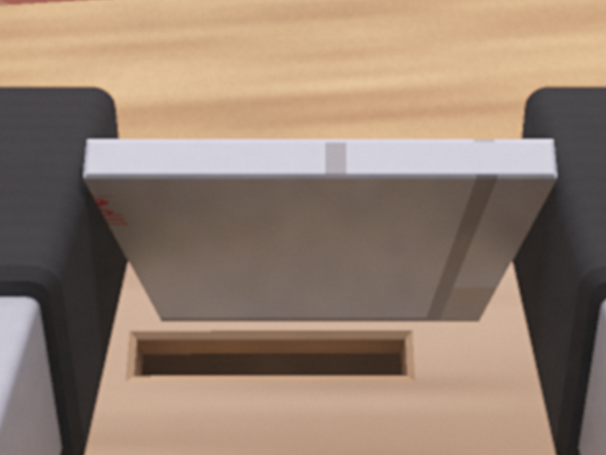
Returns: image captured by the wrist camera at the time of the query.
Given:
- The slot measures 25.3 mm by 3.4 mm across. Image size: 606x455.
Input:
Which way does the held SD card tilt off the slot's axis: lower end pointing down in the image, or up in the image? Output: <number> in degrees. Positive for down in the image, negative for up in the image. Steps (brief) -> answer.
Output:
Lower end at [320, 308]
30 mm back along its center line: [320, 171]
If it were straight, that would be at [327, 142]
The difference has a component of 28.0 px down in the image
At about 17.39 px/mm, that's 28.0 / 17.39 = 1.6 mm
Its rear end leans asin(1.6 / 30) = 3° that way, so its lower end points up in the image
Answer: -3
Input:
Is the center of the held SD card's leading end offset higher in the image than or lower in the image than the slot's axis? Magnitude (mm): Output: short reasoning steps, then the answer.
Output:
Lower end at [320, 308], slot at [270, 355]
Gap along the axis ≈ 21.2 mm
Pushed straight in, it lands at [317, 375]
Its miss has a component of 19.6 px down in the image
Scale that way ≈ 10.93 px/mm
Offset = 19.6 / 10.93 = 1.8 mm
Answer: lower, 1.8 mm
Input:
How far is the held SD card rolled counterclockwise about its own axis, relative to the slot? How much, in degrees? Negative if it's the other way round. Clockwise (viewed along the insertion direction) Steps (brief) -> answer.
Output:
Across its lower end, its midline runs from [162, 308] to [477, 308]
Matched to the slot, that would run from [162, 309] to [477, 307]
So it's rolled about 0°
Answer: 0
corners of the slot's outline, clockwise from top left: [135, 337], [406, 336], [407, 374], [132, 374]
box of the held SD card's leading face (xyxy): [161, 294, 478, 322]
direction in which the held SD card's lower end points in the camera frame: [0.00, 0.45, 0.89]
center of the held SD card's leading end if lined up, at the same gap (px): [264, 284]
